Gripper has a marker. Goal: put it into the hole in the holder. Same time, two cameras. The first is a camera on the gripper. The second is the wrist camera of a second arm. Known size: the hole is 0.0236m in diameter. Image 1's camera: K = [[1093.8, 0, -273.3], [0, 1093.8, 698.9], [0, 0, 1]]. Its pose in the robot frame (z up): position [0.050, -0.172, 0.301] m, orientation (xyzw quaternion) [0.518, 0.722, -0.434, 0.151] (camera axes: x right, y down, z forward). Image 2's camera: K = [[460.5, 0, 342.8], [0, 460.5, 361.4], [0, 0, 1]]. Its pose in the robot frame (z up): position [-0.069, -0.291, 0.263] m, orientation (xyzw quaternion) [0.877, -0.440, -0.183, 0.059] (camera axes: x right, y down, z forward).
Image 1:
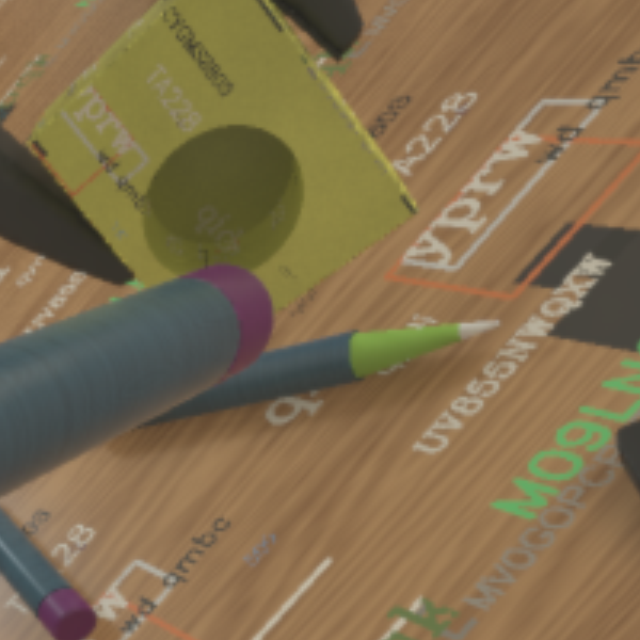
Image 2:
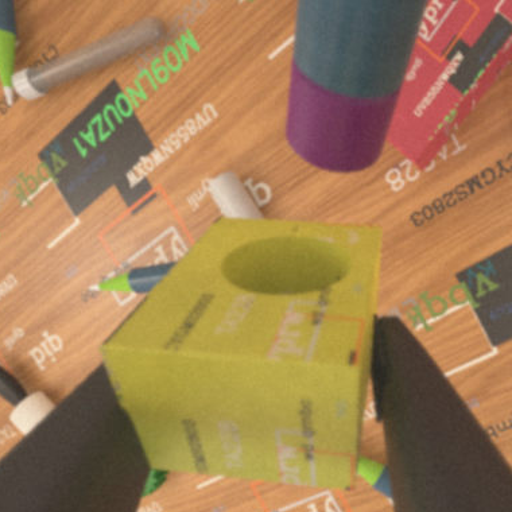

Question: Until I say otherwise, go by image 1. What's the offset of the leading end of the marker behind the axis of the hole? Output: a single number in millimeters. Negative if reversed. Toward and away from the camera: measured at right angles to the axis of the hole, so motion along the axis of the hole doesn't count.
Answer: 12.2

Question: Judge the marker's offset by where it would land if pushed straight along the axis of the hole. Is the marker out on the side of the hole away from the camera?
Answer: Yes

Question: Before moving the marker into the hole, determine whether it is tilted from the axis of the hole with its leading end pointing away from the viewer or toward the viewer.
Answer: away

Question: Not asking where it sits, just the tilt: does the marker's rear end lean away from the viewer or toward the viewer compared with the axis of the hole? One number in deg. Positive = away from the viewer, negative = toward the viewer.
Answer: -12
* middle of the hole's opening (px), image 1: [220, 206]
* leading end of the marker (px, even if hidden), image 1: [219, 321]
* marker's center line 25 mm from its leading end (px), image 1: [144, 354]
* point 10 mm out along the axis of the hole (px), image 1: [222, 223]
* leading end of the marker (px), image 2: [333, 143]
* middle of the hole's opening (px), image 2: [287, 262]
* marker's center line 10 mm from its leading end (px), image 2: [345, 85]
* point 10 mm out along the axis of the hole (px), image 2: [282, 207]
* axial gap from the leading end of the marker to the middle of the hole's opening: 17.9 mm
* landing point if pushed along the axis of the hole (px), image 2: [334, 242]
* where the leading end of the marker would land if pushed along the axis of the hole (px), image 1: [217, 285]

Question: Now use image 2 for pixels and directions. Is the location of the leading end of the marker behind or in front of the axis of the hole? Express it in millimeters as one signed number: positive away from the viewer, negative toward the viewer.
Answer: 8.4

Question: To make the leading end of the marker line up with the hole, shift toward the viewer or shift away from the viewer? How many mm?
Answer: toward, 8.4 mm

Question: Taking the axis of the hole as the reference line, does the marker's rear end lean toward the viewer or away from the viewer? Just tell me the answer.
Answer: toward

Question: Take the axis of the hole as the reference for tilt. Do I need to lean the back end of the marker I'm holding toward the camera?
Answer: No.

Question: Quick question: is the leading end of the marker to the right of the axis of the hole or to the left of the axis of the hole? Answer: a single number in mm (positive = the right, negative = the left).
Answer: 9.0

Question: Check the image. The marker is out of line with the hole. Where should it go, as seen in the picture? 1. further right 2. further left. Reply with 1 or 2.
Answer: 2
